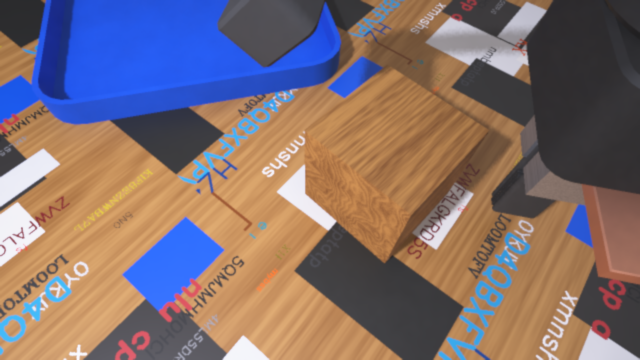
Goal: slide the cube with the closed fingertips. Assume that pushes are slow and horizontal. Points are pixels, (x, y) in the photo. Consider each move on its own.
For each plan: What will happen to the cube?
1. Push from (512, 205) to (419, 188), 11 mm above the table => It slides, and turns counterclockwise by about 10° (seen from above).
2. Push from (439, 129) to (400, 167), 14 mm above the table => It slides along with almost no turn.
